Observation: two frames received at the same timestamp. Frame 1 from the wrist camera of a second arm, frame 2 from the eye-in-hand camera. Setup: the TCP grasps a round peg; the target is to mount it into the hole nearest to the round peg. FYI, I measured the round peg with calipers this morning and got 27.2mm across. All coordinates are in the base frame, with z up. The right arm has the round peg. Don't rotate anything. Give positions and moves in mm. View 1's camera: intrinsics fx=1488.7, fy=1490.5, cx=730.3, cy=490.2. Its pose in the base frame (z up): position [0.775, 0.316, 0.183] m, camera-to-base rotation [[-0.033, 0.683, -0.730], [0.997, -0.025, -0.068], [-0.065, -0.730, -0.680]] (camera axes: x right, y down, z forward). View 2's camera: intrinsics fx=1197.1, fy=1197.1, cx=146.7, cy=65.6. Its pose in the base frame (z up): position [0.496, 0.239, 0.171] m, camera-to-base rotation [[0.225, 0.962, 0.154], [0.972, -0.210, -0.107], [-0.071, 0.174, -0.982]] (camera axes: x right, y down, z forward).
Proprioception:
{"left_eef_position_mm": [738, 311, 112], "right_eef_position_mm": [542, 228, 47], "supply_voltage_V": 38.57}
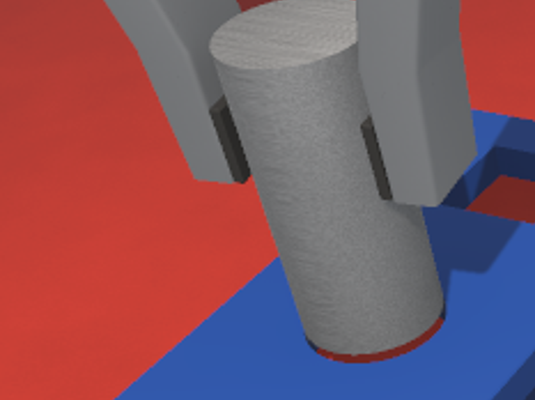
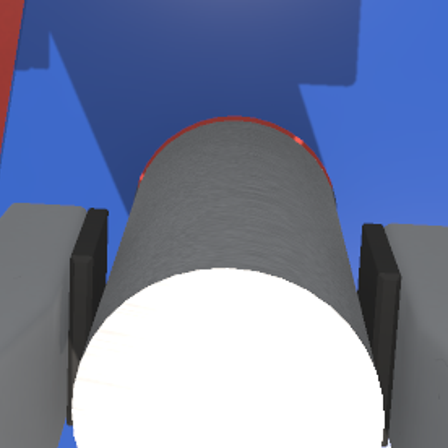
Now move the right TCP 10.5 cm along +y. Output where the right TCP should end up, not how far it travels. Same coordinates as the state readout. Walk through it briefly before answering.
Now at [542, 228, 47]
Move by [0, 105, 0]
x: 542 + 0 = 542
y: 228 + 105 = 333
z: 47 + 0 = 47
=> [542, 333, 47]

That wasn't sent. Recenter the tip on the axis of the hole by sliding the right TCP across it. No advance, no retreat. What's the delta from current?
[0, 0, 0]
